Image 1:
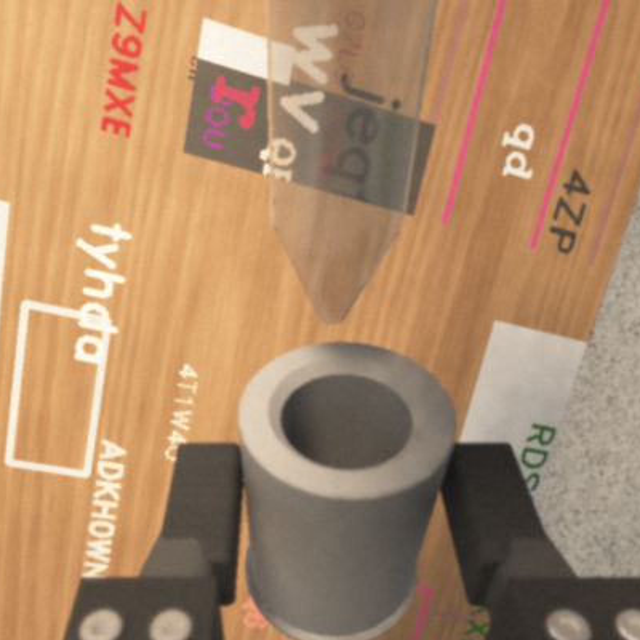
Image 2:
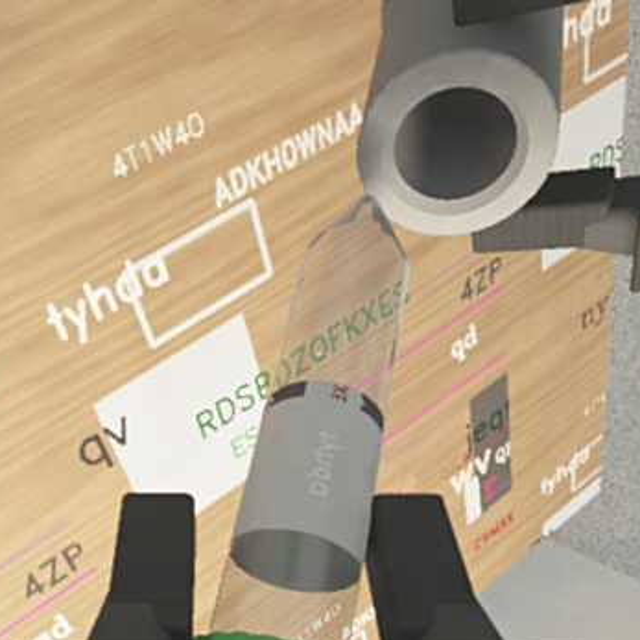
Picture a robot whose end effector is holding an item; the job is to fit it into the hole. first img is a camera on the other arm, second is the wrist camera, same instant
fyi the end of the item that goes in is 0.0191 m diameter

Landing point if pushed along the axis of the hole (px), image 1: (328, 349)

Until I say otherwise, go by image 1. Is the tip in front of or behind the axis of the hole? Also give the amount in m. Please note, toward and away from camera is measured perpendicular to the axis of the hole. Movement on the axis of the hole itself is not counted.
Behind, 0.0146 m
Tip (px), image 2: (367, 206)
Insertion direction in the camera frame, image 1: [0.00, 0.62, 0.78]
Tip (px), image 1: (330, 315)

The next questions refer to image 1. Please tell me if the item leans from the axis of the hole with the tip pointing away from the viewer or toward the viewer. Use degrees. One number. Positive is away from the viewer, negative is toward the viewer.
0

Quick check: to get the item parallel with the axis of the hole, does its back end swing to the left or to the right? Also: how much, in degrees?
0 degrees
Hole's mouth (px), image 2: (452, 154)
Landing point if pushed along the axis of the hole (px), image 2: (372, 181)
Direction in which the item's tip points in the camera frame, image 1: [0.00, 0.62, 0.78]
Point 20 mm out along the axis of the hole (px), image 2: (442, 230)
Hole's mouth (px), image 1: (347, 410)
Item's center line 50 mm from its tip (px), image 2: (323, 419)
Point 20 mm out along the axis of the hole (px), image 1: (358, 304)
